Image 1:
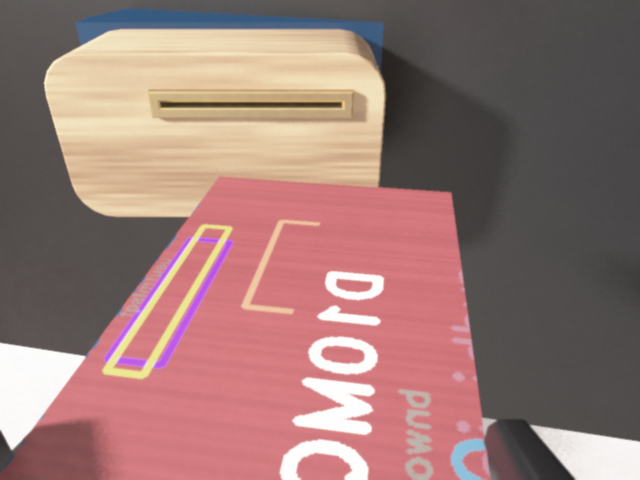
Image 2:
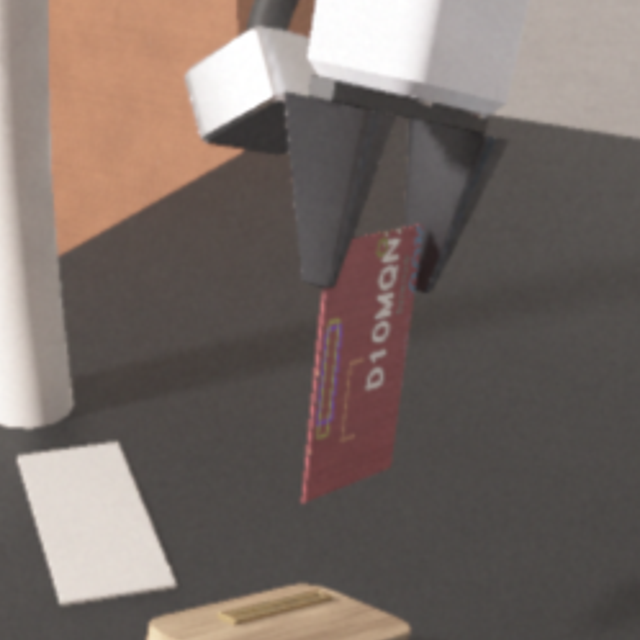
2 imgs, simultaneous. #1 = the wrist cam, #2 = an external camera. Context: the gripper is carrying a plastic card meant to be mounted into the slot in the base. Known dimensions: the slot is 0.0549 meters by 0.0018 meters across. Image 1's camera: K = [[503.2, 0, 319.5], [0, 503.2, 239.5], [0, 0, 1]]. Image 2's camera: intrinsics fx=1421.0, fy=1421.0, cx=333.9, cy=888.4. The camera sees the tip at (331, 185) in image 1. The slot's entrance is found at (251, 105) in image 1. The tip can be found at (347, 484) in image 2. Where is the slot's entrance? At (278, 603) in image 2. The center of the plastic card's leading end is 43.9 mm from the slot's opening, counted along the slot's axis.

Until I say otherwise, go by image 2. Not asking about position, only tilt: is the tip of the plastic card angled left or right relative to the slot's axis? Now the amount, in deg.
Right, 5°
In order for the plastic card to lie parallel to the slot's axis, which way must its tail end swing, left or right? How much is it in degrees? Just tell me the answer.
Right, 5°
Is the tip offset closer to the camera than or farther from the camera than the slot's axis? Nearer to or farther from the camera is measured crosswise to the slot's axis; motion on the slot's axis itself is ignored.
Farther
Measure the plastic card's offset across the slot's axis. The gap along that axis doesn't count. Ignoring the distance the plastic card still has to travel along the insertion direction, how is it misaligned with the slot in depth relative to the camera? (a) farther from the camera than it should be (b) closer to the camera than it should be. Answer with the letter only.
a
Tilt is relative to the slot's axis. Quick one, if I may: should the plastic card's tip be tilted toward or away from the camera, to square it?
Toward
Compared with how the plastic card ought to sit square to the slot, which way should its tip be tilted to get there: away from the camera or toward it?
Toward it
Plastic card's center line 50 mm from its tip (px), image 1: (286, 335)
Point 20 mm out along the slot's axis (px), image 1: (242, 128)
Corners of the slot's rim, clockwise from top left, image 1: (160, 102), (341, 102), (340, 108), (162, 108)
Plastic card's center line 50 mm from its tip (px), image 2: (364, 345)
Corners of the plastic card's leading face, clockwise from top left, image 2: (304, 501), (386, 468), (388, 469), (306, 502)
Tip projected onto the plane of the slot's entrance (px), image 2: (325, 598)
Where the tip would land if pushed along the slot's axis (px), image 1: (328, 121)
